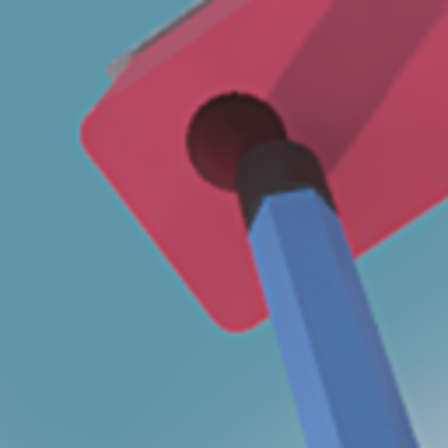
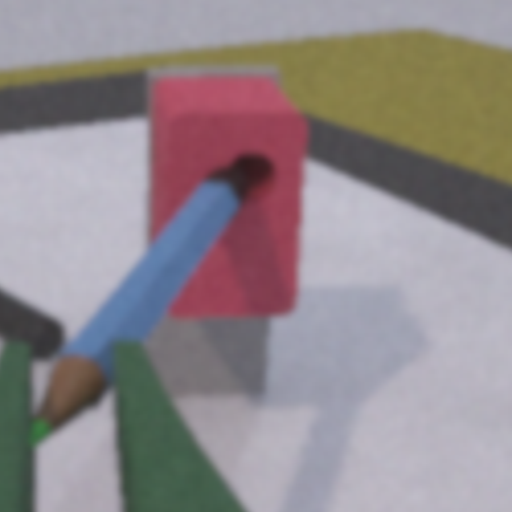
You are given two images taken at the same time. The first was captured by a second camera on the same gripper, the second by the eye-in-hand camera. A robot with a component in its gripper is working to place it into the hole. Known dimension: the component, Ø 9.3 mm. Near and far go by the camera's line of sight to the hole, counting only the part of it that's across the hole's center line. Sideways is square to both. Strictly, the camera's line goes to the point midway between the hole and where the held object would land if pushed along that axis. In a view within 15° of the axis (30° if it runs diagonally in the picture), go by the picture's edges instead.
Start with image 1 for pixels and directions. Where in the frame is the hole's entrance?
(237, 142)
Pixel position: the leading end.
(277, 175)
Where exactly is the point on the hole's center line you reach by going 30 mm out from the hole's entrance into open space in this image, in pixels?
(207, 209)
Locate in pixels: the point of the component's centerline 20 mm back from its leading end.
(309, 275)
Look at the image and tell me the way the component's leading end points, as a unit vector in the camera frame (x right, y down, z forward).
[-0.24, -0.58, 0.78]
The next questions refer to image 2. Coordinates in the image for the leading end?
(227, 187)
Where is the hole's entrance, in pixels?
(250, 177)
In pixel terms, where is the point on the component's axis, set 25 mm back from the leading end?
(196, 227)
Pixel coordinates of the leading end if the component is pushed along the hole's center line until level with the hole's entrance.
(226, 185)
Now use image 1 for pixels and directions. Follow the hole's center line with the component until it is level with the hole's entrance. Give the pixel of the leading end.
(278, 172)
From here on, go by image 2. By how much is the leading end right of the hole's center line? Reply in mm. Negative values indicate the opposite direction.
-5
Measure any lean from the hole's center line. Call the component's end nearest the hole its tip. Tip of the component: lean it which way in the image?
Left
